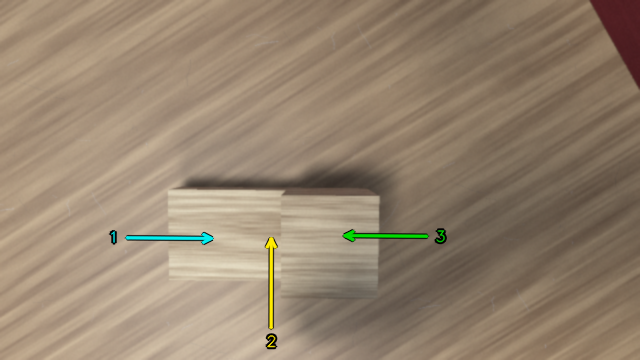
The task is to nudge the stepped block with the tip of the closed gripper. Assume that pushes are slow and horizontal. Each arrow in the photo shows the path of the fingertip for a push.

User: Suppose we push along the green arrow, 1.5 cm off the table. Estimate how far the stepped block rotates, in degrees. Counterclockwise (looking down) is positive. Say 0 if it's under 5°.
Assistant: 0
